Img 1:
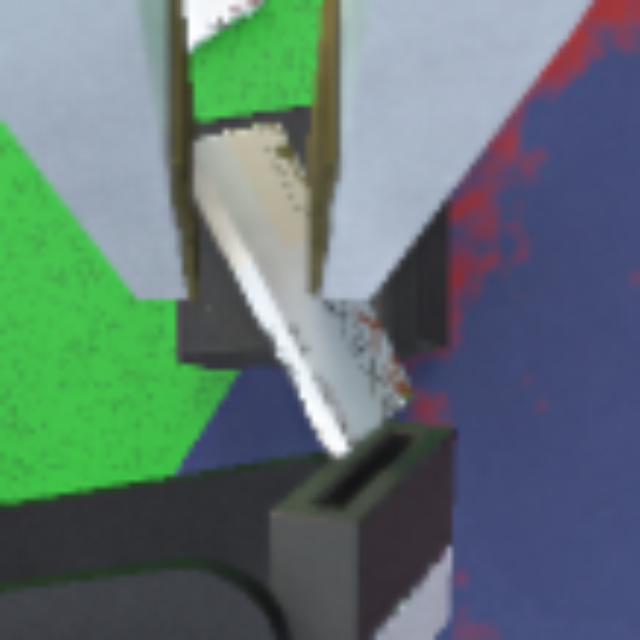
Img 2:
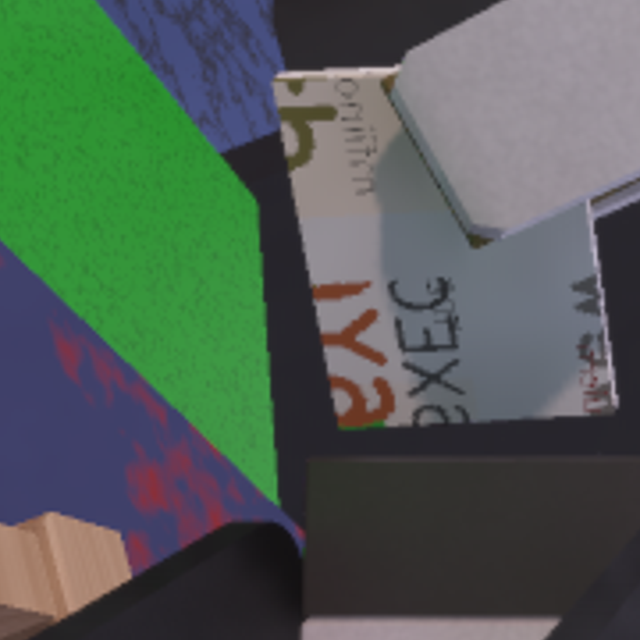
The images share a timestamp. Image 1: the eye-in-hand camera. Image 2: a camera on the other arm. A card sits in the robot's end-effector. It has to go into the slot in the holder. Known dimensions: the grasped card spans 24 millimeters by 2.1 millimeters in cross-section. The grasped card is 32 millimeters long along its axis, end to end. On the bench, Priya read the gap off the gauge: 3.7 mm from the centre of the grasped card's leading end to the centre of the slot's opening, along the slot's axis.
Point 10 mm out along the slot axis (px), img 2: x=501, y=347
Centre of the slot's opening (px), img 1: x=369, y=466
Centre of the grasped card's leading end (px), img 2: x=479, y=418
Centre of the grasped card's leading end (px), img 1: x=376, y=425
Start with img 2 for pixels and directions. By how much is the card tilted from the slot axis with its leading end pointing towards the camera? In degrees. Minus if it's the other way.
-29
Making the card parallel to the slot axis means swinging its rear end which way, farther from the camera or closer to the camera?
Farther
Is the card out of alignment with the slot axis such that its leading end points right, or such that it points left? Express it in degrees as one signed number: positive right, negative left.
9
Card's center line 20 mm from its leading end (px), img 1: x=285, y=247
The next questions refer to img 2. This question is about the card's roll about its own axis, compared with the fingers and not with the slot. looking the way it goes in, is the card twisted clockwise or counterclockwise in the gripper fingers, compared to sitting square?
clockwise
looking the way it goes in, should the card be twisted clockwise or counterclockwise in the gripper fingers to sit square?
counterclockwise
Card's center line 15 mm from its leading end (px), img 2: x=453, y=260
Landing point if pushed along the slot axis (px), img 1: x=375, y=460
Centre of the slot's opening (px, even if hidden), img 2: x=499, y=460
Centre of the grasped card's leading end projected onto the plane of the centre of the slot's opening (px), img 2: x=478, y=460
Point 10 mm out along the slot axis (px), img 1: x=370, y=370
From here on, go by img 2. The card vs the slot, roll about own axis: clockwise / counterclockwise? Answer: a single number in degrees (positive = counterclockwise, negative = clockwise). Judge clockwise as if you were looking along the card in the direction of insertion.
4
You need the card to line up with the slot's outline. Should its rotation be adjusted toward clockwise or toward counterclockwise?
It should be adjusted toward clockwise.
